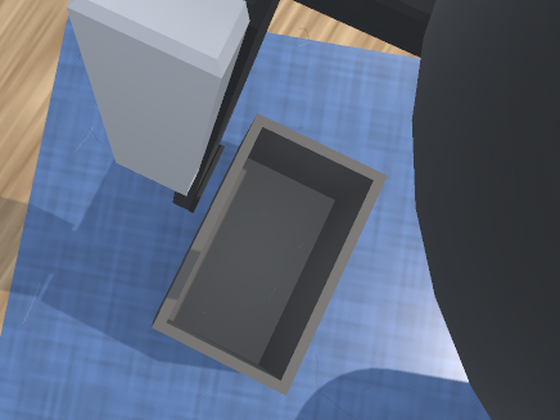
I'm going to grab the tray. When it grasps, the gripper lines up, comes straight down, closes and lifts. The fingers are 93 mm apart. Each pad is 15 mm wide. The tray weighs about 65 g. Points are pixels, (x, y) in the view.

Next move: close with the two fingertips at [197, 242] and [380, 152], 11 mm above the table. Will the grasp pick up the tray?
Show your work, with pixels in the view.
Way in: a finger hits the tray at [207, 239].
Answer: No
